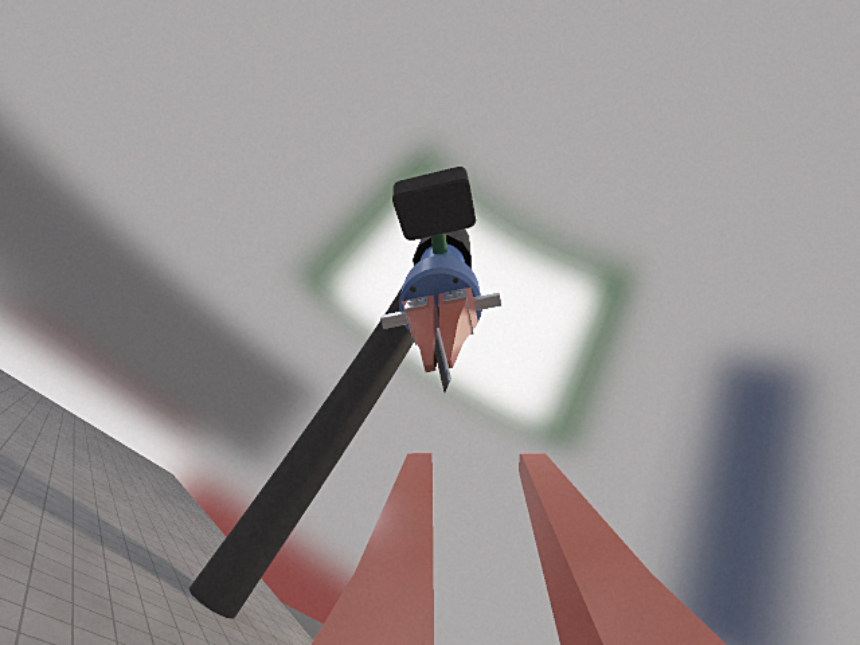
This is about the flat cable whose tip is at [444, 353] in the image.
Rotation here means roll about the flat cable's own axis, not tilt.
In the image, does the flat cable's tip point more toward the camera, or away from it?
toward

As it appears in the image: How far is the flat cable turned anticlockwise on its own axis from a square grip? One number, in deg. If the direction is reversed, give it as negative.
5
